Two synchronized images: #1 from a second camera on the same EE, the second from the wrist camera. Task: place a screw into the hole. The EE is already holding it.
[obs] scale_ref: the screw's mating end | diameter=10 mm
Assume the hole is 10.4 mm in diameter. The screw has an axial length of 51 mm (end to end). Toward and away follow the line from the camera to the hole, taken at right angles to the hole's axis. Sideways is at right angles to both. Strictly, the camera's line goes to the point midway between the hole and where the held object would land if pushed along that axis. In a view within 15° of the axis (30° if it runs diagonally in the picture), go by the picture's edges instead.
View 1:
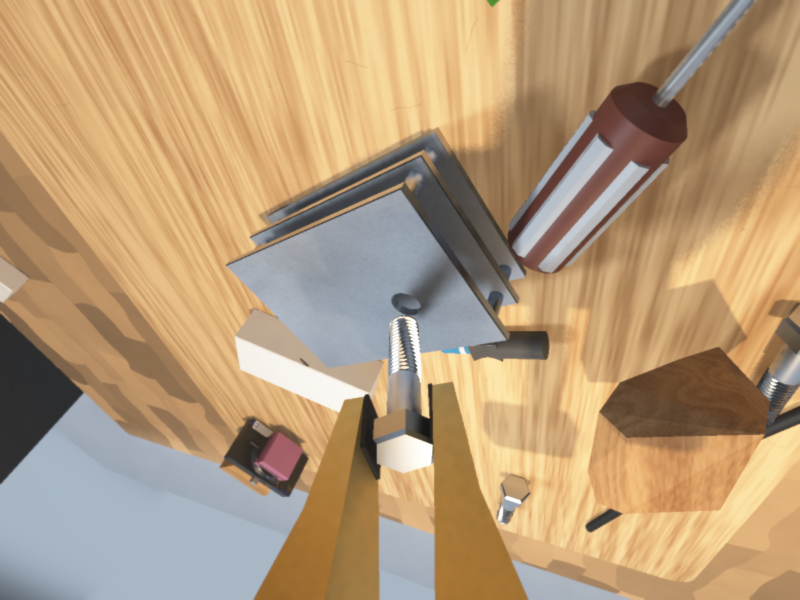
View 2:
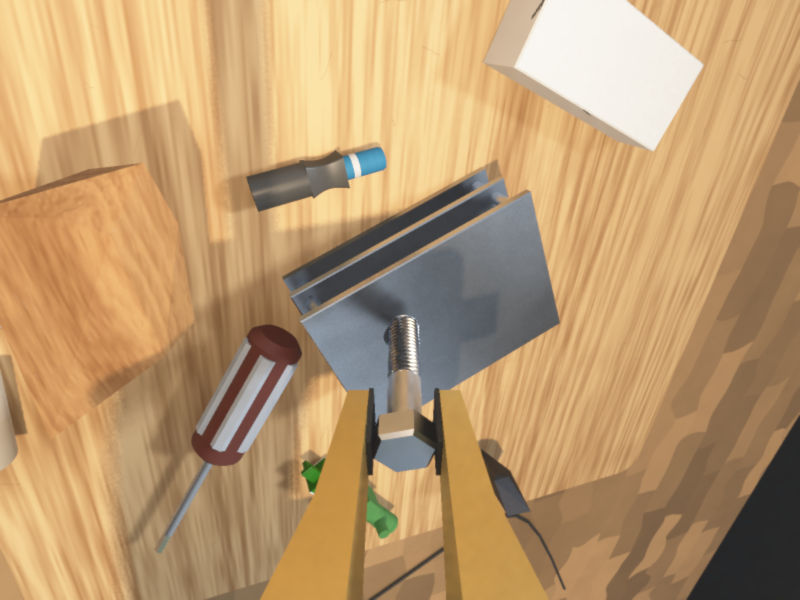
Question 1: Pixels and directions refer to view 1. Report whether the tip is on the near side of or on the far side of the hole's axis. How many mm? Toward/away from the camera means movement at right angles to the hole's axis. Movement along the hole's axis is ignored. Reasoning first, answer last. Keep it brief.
View 1: tip at (404, 325), hole at (405, 304)
View 2: tip at (404, 325), hole at (397, 334)
Let g be the gap along the axis, d the offset away from view 1's camera, and s the offset to the right in view 1
s ≈ 2.4 mm
In view 1 it looks 6.7 mm out along the axis: 0.78 g + 0.62 d - 0.01 s = 6.7
In view 2 it looks -1.2 mm out along the axis: 0.63 g - 0.41 d - 0.65 s = -1.2
Solving: g = 4.2 mm, d = 5.6 mm
=> far side, 5.6 mm
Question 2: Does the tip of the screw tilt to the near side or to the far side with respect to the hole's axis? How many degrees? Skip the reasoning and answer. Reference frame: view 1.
far side, 17 deg
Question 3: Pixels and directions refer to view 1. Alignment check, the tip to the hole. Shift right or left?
left
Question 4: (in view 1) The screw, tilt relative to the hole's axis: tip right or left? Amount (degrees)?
left, 15 deg
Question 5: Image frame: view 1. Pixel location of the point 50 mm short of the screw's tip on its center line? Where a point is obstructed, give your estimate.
(404, 452)
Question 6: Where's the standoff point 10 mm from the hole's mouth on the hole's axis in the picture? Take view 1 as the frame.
(395, 326)
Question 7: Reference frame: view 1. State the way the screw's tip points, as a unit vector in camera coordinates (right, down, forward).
[0.01, -0.60, 0.80]
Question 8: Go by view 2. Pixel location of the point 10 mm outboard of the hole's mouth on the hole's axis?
(408, 350)
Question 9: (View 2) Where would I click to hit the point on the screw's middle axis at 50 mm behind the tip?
(404, 452)
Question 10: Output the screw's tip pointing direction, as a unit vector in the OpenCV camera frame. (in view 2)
[0.01, -0.60, 0.80]
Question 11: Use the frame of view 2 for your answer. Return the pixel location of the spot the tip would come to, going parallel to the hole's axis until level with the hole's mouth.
(399, 319)
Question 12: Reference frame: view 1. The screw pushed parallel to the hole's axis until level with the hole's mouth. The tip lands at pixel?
(408, 316)
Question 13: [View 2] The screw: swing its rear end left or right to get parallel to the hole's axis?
right
